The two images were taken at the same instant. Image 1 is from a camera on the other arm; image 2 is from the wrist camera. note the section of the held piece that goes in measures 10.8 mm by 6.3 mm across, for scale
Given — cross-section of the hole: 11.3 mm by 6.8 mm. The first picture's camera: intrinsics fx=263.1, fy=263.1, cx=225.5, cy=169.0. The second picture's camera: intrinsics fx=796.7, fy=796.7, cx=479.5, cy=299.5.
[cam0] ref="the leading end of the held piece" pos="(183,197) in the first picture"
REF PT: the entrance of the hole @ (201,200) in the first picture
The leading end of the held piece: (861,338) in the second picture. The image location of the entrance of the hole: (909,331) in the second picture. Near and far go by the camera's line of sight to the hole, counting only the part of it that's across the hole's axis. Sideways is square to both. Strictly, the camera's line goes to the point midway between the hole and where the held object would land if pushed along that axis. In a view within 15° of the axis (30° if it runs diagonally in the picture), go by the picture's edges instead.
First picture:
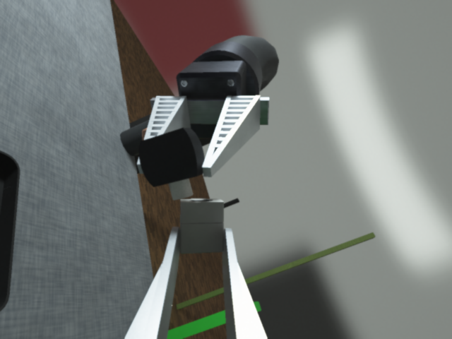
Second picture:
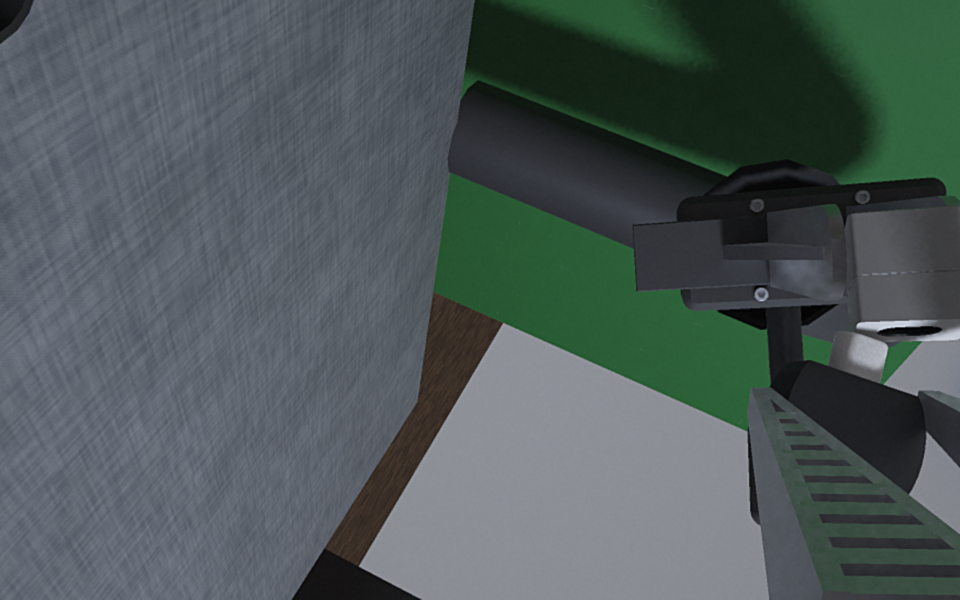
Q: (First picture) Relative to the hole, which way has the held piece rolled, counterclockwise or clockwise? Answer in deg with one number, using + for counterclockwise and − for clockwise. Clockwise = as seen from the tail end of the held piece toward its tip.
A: -27
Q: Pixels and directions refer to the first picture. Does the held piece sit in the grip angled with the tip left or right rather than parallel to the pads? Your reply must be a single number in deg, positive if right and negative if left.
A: 17
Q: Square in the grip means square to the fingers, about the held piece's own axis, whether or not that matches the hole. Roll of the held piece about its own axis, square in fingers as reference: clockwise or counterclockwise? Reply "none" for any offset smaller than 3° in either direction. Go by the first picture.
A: Clockwise
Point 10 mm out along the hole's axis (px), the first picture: (201,180)
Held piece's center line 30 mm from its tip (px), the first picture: (166,139)
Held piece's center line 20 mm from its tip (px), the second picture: (840,431)
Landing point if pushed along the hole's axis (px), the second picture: (861,332)
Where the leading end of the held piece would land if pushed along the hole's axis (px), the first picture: (183,200)
